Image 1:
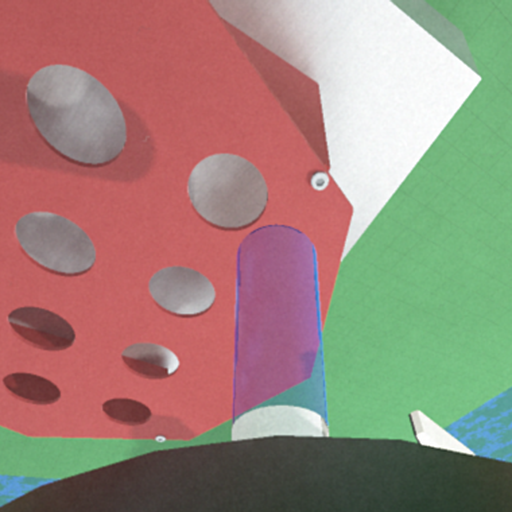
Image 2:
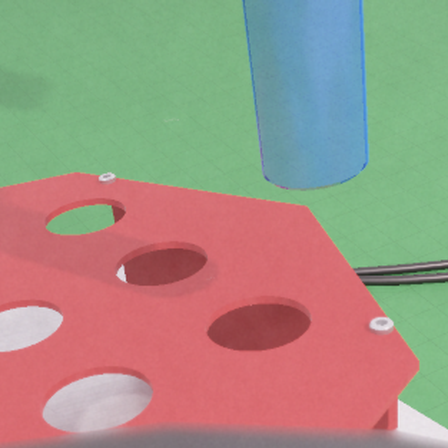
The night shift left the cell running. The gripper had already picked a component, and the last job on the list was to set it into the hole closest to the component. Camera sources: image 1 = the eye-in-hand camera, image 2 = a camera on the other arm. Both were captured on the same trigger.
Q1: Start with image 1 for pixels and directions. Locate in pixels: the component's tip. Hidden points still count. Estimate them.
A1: [276, 257]
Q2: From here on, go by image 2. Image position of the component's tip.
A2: [315, 169]
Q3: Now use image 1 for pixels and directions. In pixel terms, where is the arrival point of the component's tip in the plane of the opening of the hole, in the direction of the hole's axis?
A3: [272, 178]
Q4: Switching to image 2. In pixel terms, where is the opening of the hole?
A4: [258, 322]
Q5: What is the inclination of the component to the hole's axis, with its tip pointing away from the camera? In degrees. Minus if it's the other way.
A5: 1
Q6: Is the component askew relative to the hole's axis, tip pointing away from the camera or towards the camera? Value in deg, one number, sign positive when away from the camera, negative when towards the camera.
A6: 1
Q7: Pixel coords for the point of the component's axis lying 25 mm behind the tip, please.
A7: [304, 36]
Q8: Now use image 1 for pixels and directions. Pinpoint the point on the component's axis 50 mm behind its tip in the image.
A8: [280, 415]
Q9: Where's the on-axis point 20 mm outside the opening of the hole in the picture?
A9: [227, 239]
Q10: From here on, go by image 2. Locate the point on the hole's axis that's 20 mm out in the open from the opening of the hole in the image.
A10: [250, 241]
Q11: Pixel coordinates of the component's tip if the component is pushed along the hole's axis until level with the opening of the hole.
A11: [321, 319]
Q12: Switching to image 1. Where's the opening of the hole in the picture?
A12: [228, 195]
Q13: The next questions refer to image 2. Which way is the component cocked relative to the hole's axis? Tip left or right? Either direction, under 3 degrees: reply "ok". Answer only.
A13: ok
